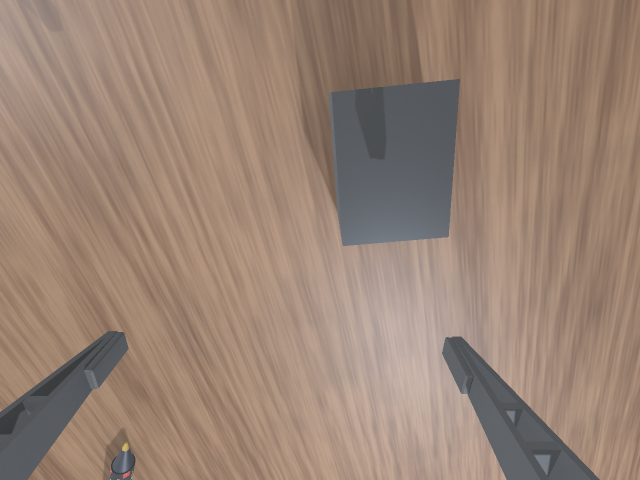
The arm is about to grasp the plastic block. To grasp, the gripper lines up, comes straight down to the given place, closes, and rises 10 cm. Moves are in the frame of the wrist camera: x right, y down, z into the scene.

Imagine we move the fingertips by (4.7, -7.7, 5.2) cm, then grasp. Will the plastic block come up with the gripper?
Yes.
